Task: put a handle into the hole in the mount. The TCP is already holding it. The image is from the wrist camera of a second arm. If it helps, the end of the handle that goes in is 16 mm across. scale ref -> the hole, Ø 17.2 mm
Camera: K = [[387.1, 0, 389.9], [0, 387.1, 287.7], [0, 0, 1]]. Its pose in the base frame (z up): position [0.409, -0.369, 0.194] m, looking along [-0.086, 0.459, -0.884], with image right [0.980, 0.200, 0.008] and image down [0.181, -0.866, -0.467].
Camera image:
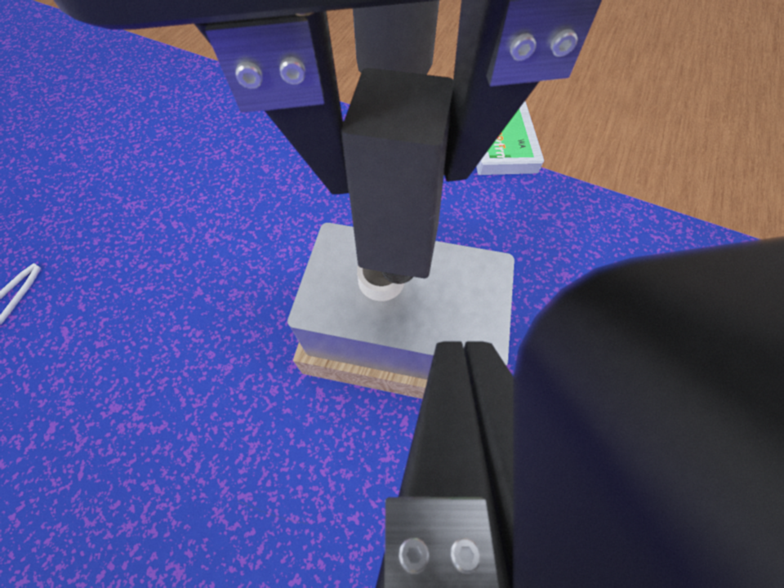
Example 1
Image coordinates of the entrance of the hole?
[381, 269]

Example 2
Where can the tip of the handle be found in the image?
[399, 269]

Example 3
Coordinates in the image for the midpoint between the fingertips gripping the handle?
[399, 182]

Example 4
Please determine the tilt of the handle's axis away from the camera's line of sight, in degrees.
29 degrees

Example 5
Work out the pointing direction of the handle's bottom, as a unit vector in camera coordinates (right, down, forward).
[0.02, 0.44, 0.90]

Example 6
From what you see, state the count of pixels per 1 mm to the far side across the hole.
1.9

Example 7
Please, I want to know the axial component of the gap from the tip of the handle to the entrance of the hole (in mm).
2.6 mm

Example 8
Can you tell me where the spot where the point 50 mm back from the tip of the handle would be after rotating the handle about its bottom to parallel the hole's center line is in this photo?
[403, 192]

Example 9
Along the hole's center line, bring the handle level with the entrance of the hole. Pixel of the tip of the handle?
[398, 272]

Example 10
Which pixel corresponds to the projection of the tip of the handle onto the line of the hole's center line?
[381, 266]

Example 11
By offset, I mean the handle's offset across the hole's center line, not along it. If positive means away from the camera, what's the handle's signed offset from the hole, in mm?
-1.1 mm

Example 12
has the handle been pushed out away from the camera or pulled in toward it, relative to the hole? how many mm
pulled in toward the camera, 1.1 mm

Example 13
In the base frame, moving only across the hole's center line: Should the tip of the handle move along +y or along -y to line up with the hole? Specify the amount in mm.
-y, 0.4 mm

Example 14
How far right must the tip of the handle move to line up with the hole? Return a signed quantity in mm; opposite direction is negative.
-8.1

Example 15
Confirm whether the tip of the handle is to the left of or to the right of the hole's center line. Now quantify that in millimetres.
right, 8.1 mm

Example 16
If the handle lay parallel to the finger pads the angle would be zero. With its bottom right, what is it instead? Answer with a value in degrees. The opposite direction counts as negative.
0

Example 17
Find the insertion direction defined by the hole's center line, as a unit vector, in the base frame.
[0.00, 0.00, -1.00]

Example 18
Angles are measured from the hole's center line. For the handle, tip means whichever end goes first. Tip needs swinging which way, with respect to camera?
Toward the camera.

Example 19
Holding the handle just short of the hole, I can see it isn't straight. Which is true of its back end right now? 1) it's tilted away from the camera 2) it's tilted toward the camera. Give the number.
2

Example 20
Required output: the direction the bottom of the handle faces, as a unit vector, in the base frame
[0.02, 0.03, -1.00]

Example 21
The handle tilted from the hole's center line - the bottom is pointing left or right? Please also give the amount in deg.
right, 2 degrees

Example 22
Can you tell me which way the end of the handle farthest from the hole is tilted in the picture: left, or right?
Left

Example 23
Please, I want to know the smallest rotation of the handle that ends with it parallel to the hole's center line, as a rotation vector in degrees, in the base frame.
[-2, 1, 0]
